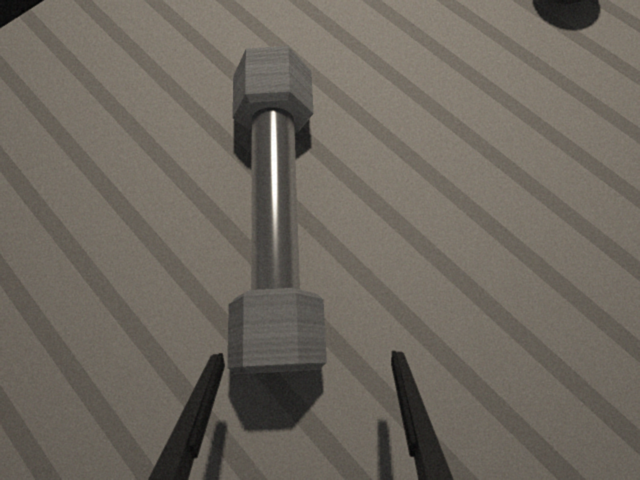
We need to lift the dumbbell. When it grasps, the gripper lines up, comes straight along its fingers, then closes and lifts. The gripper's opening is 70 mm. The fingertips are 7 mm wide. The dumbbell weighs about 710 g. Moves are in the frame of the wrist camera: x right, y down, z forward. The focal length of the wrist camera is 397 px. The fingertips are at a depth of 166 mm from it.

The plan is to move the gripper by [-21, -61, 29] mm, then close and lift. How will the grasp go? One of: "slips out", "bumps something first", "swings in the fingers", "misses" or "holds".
slips out
